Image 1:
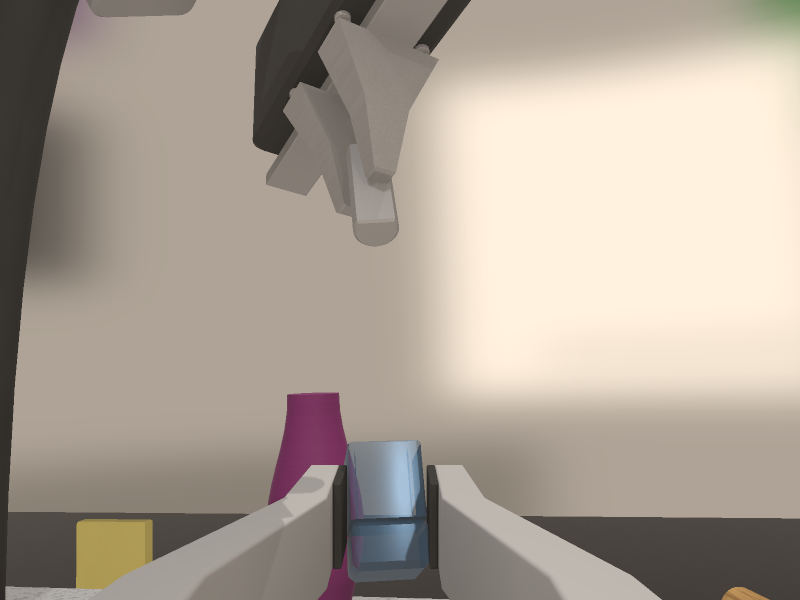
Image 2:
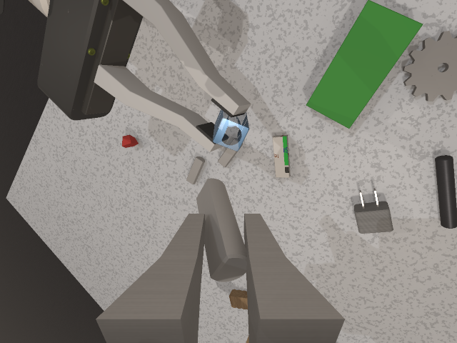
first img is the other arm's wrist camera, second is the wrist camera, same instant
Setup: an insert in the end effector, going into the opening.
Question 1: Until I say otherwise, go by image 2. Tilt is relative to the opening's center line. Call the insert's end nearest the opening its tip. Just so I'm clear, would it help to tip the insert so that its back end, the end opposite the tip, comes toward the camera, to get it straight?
Yes

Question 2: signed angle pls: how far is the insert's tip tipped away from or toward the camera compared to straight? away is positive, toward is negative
-4.5°

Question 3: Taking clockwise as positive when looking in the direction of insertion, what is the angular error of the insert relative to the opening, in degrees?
4.8°

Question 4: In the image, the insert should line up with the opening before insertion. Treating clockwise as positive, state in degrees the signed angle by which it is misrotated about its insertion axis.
+4.8°

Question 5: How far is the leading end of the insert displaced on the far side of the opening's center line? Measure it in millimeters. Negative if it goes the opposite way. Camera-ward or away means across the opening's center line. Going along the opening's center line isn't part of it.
-1.9

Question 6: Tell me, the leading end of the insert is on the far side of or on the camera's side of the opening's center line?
Camera's side

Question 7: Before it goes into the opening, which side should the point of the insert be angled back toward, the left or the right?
It should be angled back toward the right.

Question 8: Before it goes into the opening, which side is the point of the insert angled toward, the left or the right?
It's angled toward the left.
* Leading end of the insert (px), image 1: (376, 230)
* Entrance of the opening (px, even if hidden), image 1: (381, 452)
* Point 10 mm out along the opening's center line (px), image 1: (378, 413)
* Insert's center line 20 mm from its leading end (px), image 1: (370, 185)
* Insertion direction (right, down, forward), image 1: [0.07, 0.87, -0.49]
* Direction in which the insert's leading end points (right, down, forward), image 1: [0.10, 0.73, -0.68]
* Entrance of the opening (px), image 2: (230, 135)
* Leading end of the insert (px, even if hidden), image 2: (209, 190)
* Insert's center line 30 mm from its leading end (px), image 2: (225, 252)
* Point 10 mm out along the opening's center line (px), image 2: (230, 142)
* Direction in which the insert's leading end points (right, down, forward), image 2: [-0.21, -0.58, 0.79]
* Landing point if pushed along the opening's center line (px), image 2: (215, 131)
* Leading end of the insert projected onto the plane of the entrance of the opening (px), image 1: (390, 439)

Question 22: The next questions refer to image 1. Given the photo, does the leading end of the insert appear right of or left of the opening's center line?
Right

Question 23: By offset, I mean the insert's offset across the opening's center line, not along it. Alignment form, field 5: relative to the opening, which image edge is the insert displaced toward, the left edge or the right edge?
Right edge

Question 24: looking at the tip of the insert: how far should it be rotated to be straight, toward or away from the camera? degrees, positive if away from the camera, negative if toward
+13.2°
